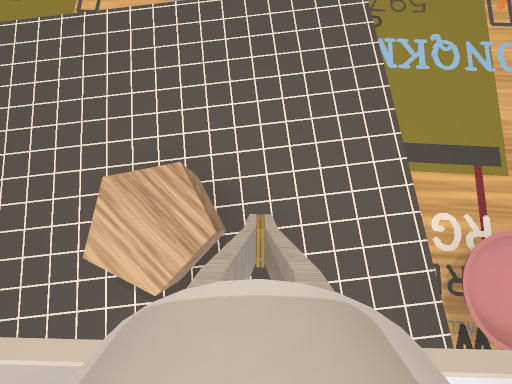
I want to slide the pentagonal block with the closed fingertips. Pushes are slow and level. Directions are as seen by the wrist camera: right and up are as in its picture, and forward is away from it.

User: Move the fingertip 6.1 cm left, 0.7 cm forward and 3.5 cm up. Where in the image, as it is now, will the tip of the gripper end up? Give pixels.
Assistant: [171, 177]

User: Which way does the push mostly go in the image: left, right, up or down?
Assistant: left

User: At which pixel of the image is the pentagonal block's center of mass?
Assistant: [161, 223]

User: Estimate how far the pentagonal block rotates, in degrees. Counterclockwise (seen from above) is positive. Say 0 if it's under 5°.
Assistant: 39
